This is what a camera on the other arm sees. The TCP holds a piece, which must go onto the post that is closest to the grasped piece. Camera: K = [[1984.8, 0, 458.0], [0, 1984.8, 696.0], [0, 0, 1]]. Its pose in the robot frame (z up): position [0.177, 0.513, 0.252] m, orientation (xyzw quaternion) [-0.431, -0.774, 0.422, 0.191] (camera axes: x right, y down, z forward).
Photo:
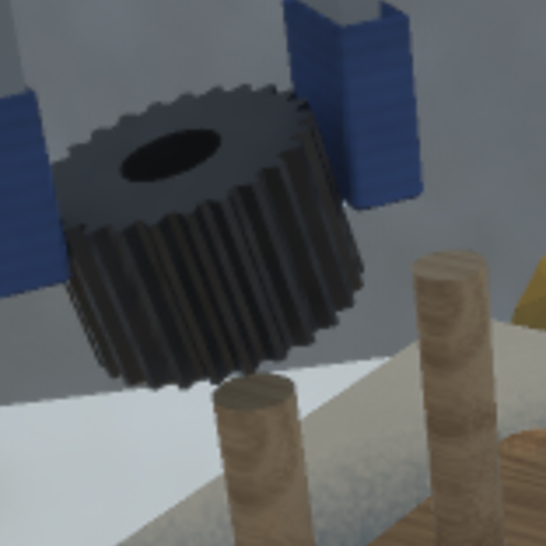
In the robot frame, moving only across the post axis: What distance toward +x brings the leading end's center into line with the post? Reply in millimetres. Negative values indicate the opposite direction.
-2
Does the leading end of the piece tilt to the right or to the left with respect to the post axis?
right
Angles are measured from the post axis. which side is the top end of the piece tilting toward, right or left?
left
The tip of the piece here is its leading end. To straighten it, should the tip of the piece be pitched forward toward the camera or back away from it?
The tip should be pitched forward toward the camera.
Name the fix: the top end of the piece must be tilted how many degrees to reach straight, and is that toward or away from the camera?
4 degrees away from the camera
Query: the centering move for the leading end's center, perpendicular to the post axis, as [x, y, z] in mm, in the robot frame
[-2.3, -0.2, 0.0]
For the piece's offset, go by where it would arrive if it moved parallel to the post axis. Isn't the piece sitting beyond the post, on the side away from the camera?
No
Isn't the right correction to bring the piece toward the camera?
No
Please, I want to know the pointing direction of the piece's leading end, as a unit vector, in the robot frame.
[-0.18, 0.10, -0.98]
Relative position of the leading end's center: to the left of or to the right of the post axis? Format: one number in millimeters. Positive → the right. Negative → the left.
-1
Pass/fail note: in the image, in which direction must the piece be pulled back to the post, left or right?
Right
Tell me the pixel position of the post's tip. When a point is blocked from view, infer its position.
(253, 391)
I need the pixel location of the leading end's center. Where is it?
(229, 310)
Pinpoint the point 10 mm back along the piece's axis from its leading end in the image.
(199, 232)
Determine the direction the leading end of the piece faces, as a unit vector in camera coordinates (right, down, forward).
[0.26, 0.74, 0.63]
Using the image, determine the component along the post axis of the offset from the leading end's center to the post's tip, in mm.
11 mm
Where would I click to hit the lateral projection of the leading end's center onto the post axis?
(241, 302)
